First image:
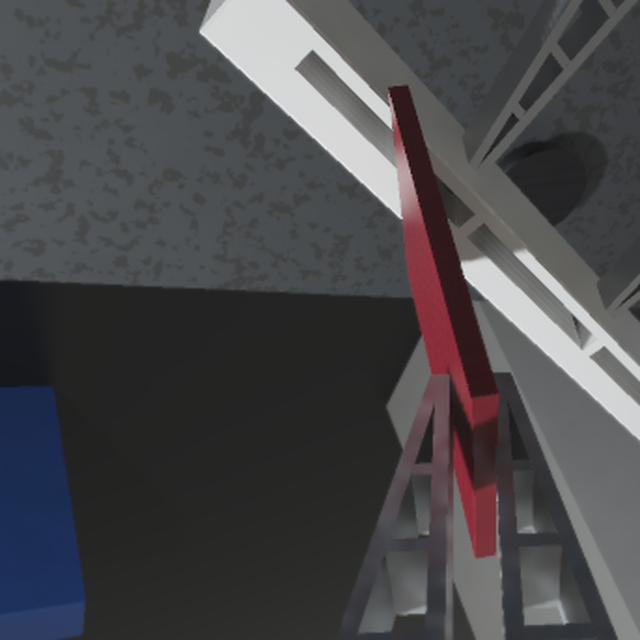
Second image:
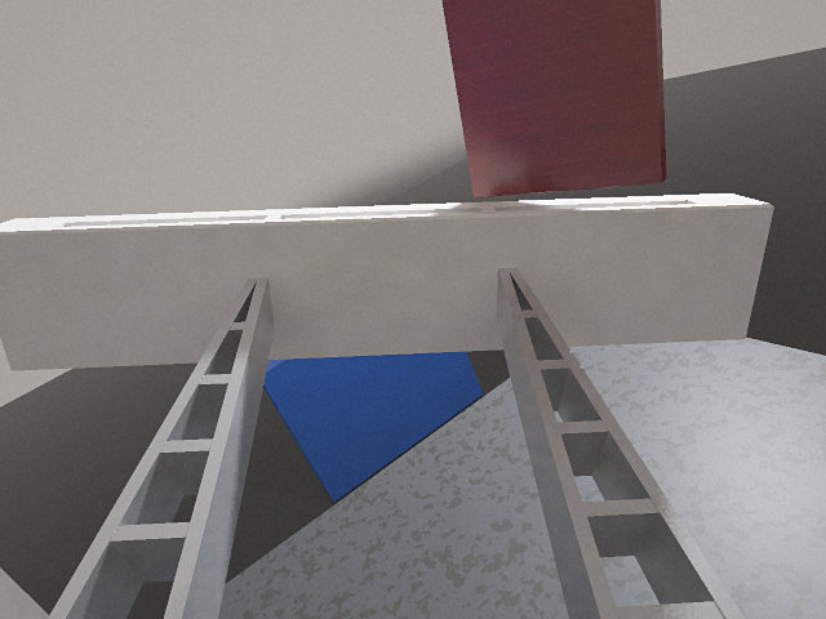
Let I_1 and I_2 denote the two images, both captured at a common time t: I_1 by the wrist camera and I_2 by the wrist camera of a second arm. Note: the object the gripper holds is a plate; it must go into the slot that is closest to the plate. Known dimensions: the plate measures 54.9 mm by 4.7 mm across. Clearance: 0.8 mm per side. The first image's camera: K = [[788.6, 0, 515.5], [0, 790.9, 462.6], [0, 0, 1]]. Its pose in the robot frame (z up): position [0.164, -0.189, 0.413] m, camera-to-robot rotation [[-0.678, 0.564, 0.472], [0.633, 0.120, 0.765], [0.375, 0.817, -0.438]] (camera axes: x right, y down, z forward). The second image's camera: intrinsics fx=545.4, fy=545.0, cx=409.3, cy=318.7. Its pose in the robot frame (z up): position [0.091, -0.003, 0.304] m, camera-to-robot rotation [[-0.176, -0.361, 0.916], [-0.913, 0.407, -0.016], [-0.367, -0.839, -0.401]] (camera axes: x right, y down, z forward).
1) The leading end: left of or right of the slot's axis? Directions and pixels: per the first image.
right

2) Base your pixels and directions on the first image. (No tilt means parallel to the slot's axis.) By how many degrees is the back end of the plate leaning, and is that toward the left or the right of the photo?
6°, toward the right.

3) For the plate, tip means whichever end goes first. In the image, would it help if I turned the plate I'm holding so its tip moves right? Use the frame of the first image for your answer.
Yes

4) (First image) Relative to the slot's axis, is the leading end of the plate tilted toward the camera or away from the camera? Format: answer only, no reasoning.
toward

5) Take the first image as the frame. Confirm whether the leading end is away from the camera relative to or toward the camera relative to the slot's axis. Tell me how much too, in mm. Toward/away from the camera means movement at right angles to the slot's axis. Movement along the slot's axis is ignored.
9.0 mm away

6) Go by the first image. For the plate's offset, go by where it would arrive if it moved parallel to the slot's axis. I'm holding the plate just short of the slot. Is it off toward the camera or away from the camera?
It's off away from the camera.

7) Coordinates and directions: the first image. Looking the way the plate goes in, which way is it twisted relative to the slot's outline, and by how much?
Clockwise, 39°

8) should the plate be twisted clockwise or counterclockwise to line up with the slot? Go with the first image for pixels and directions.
counterclockwise

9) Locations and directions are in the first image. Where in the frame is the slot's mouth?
[392, 147]

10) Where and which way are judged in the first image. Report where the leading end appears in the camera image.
[407, 188]

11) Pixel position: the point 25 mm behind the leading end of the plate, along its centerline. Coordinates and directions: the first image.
[424, 252]

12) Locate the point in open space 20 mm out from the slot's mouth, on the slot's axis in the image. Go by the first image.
[394, 186]

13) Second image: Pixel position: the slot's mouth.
[594, 205]

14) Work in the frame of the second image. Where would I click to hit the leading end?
[560, 189]

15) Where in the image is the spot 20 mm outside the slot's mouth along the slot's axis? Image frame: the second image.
[601, 130]

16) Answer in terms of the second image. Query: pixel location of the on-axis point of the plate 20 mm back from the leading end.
[553, 116]

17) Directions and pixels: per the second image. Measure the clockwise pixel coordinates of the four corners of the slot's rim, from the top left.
[492, 207], [687, 200], [699, 203], [496, 211]

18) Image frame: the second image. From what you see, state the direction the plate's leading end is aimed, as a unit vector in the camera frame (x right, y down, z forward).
[0.20, 0.91, 0.36]

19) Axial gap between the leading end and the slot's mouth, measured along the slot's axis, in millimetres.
4.2 mm

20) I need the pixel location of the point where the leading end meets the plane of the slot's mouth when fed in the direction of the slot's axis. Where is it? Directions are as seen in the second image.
[559, 204]

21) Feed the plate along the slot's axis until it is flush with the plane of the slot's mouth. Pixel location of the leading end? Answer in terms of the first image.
[407, 181]
